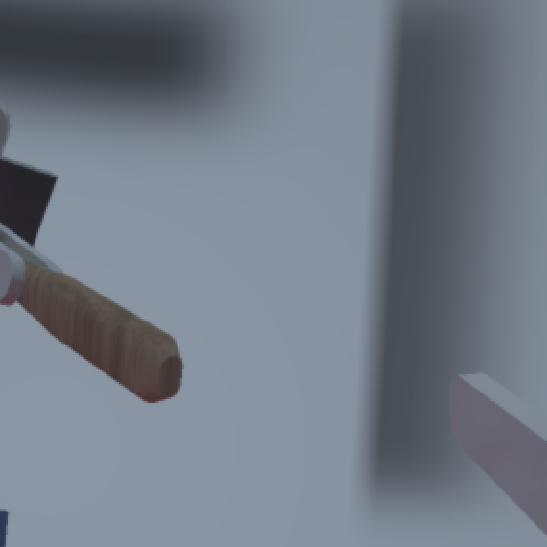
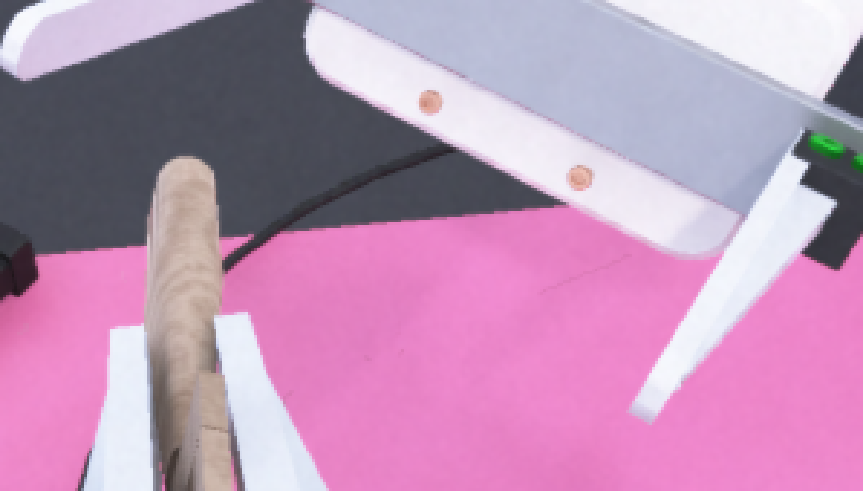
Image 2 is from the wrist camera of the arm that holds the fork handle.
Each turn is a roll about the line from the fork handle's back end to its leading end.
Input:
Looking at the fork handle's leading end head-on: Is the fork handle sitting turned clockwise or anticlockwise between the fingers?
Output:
anticlockwise
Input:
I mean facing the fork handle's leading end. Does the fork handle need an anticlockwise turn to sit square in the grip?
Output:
no
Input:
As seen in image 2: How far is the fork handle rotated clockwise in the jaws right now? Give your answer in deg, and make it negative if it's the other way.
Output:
19
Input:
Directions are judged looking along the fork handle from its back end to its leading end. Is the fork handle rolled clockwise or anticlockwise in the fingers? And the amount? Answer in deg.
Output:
clockwise, 19°
